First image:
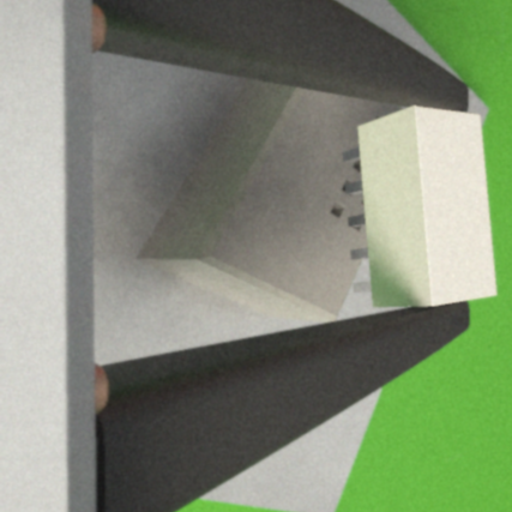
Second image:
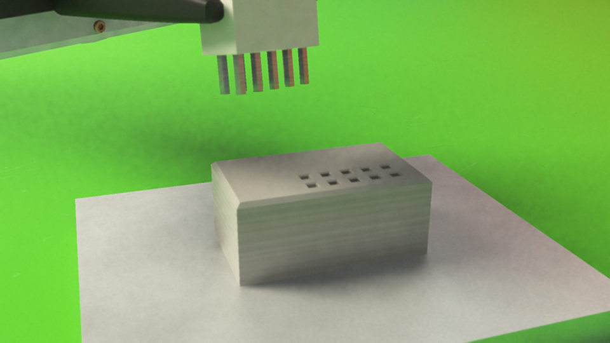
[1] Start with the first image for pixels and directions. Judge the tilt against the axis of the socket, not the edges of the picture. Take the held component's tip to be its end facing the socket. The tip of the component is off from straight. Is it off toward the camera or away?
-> away

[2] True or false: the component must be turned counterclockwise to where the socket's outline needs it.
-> False

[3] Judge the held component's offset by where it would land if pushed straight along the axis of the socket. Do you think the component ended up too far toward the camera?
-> Yes

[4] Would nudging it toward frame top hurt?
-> No

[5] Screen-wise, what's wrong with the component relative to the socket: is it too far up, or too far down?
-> It's too far down on the screen.

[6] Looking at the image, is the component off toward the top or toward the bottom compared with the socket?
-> It's off toward the bottom of the image.

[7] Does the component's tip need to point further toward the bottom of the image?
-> No
